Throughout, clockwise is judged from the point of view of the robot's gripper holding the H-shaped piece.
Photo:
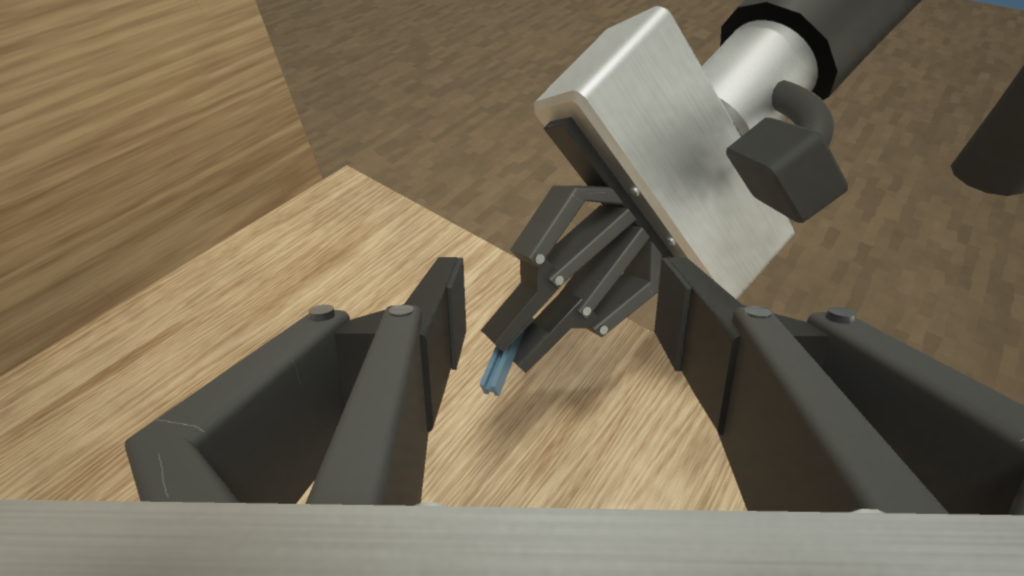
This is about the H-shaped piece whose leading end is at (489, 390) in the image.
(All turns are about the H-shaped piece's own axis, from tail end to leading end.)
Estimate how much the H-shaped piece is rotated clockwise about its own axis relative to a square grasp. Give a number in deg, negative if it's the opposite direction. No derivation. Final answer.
-27.1
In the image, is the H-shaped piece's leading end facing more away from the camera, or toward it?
Toward
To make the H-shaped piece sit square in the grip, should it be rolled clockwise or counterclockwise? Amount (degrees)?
27.1 degrees clockwise
